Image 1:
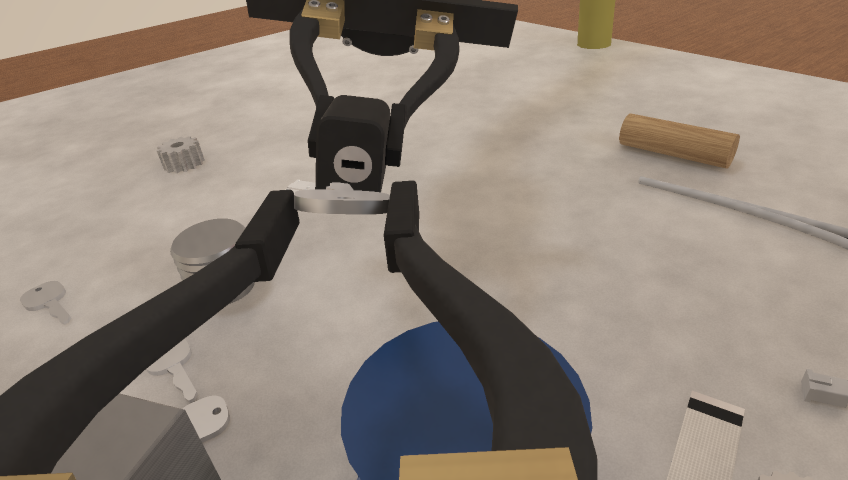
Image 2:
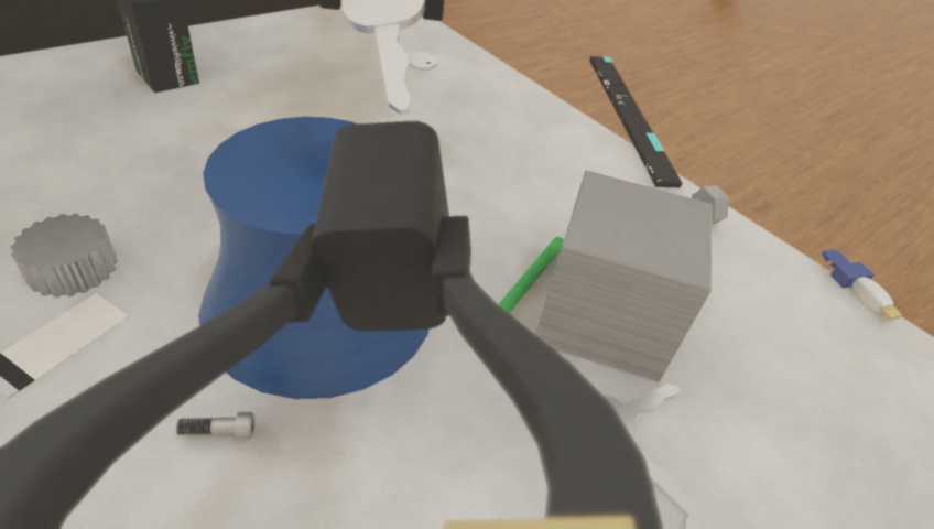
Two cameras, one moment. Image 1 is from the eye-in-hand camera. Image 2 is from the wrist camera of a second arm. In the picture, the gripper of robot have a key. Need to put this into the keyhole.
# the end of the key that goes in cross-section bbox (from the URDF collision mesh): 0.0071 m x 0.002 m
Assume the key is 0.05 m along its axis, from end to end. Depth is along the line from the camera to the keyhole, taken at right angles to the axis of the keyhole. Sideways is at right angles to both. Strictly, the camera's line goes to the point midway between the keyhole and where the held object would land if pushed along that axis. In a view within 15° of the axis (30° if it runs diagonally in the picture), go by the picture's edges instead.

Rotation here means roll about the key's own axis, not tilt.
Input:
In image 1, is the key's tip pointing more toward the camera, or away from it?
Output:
Away
